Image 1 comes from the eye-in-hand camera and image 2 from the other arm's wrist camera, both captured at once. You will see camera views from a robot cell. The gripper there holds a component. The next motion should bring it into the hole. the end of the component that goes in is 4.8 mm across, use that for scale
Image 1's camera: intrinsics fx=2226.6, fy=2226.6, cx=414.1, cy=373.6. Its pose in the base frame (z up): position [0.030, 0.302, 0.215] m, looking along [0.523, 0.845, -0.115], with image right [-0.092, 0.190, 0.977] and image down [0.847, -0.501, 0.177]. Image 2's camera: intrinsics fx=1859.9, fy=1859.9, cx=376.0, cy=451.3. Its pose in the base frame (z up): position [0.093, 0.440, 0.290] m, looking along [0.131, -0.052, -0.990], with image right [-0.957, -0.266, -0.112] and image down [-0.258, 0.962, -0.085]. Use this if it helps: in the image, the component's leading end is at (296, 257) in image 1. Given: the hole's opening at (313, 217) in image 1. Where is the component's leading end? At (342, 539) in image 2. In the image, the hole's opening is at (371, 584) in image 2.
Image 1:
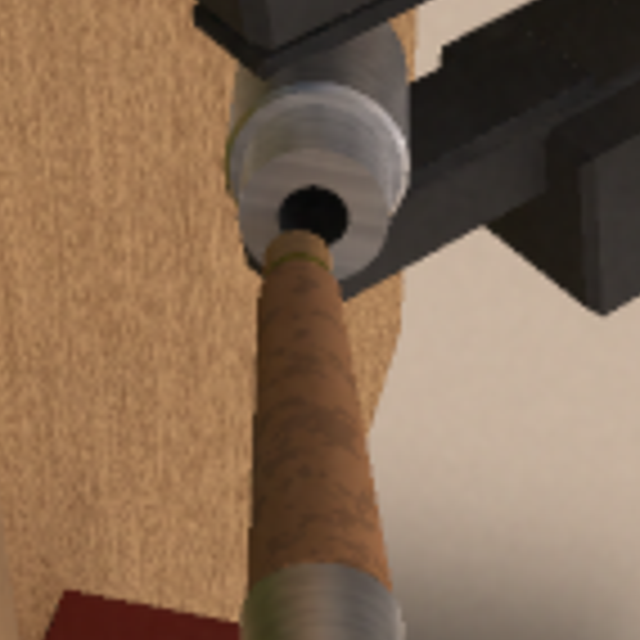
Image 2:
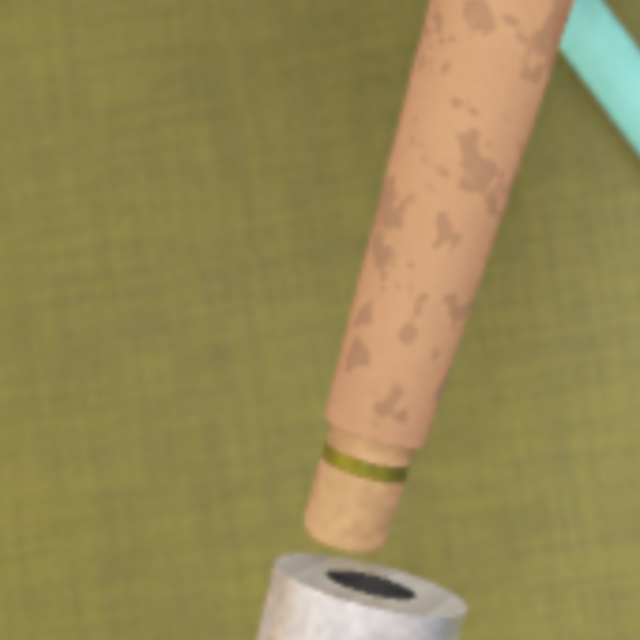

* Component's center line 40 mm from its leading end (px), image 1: (317, 571)
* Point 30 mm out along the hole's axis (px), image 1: (299, 450)
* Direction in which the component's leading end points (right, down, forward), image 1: [-0.08, -0.48, 0.87]
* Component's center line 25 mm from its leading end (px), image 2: (471, 101)
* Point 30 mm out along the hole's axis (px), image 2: (506, 45)
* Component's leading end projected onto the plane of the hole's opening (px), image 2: (334, 570)
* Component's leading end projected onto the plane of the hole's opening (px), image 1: (297, 245)

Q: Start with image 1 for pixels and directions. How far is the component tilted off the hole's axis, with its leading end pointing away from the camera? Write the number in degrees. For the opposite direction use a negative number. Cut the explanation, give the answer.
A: +3.0

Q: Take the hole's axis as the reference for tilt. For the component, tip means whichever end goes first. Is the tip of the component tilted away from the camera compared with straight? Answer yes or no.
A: yes

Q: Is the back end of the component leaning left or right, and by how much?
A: Right, 3.4°

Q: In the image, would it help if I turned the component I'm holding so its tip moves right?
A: Yes

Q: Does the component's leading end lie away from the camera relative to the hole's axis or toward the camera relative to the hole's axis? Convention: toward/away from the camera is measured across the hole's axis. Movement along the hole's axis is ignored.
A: Away
